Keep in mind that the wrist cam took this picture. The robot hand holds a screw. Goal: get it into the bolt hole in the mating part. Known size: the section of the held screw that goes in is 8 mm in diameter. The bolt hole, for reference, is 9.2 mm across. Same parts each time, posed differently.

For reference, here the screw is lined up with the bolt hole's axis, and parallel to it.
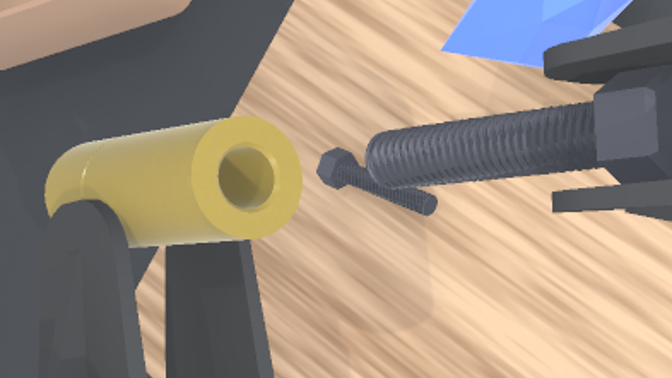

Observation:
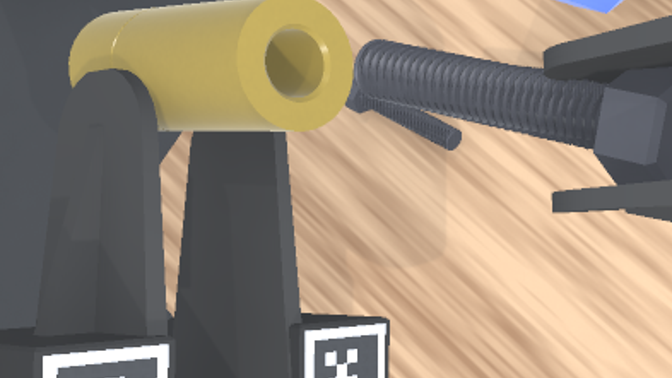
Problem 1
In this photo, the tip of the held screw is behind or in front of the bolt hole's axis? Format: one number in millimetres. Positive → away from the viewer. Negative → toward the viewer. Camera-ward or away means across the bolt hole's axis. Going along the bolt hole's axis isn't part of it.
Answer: 2.6
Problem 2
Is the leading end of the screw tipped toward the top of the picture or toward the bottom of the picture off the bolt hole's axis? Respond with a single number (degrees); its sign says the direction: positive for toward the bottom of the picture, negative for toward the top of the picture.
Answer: -10.8
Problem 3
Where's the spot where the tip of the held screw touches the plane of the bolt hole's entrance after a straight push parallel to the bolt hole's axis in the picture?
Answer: [315, 70]

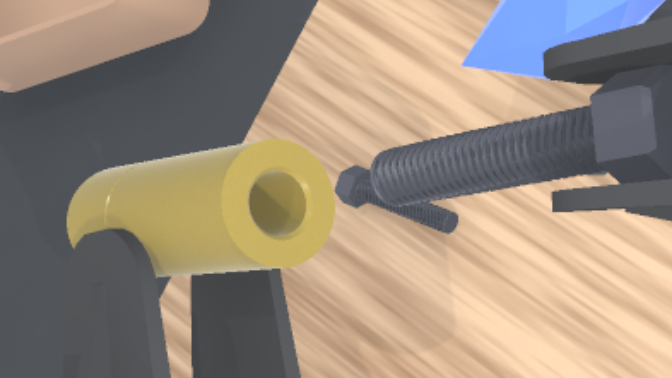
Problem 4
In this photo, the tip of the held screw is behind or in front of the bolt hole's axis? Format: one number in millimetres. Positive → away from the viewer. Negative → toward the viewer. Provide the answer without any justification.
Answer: 2.8
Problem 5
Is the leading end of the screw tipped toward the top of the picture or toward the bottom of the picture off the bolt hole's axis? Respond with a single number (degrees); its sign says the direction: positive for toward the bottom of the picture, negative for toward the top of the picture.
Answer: 2.3
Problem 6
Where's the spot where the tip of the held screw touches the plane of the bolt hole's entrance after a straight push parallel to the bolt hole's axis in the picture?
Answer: [296, 191]

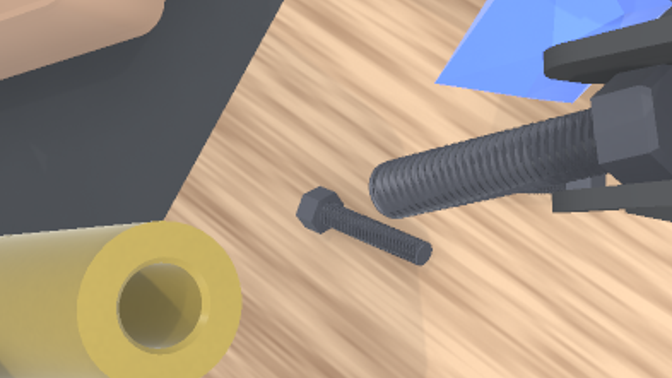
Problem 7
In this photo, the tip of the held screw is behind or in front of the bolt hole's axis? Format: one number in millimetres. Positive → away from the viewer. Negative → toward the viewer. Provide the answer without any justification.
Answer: 29.9
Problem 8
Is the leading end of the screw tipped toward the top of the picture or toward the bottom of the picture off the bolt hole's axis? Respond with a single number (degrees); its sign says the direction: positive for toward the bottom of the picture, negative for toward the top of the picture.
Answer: 5.4
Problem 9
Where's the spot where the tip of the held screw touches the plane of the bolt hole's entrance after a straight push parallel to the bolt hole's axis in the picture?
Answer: [376, 191]
